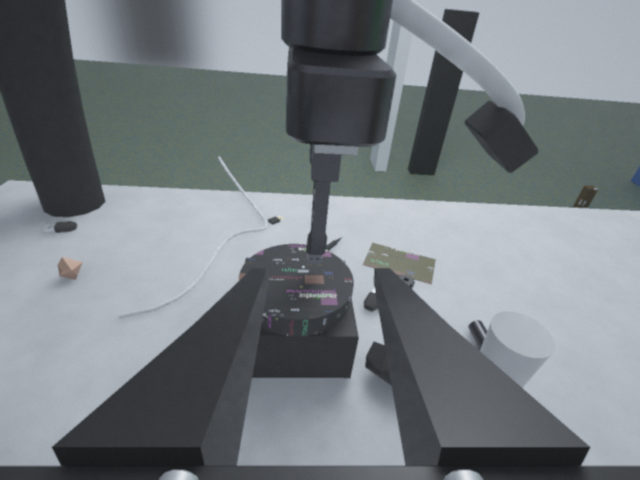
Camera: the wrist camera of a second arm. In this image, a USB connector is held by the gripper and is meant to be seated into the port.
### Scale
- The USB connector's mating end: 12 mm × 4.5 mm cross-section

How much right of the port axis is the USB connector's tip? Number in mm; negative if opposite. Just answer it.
8.5
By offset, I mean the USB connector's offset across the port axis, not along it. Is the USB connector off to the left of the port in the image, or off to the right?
It's off to the right.
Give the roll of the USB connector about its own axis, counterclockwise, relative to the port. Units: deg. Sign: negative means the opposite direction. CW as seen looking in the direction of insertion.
0
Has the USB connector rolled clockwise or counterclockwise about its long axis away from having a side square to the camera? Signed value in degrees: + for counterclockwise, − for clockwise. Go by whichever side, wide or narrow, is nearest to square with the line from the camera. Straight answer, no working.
8
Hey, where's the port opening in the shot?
[303, 270]
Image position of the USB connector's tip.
[313, 262]
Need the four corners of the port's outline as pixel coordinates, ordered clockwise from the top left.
[296, 269], [310, 269], [310, 272], [296, 272]
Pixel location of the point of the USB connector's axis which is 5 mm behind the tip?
[314, 257]
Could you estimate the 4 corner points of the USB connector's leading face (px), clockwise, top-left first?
[306, 260], [320, 261], [320, 264], [307, 263]
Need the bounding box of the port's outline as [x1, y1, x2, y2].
[296, 269, 310, 272]
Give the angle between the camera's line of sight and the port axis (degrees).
51
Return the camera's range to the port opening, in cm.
32.8 cm
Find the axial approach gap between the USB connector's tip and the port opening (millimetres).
10.4
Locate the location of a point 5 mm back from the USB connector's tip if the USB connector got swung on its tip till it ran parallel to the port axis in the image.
[314, 257]
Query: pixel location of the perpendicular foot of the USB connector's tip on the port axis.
[304, 261]
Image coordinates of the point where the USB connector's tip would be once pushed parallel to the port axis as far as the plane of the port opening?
[312, 271]
